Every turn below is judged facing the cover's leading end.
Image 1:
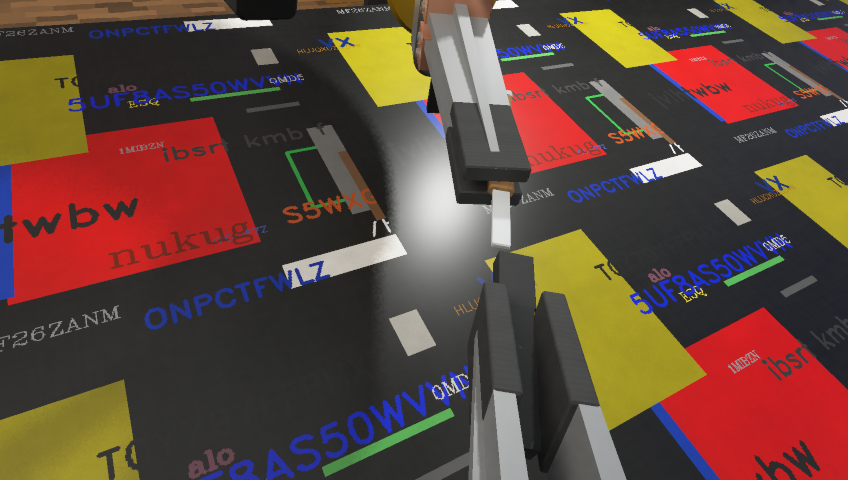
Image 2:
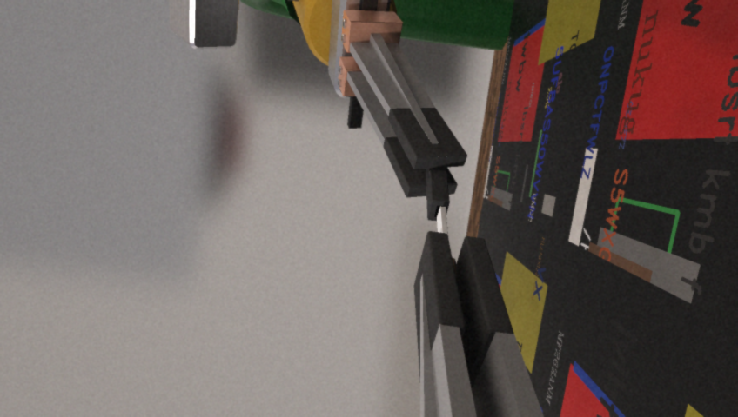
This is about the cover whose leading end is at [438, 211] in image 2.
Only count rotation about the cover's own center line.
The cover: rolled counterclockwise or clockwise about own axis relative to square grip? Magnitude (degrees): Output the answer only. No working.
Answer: 3 deg counterclockwise
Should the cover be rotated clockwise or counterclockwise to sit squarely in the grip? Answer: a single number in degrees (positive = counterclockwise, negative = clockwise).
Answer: -3
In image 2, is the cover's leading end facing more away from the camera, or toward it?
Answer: Toward
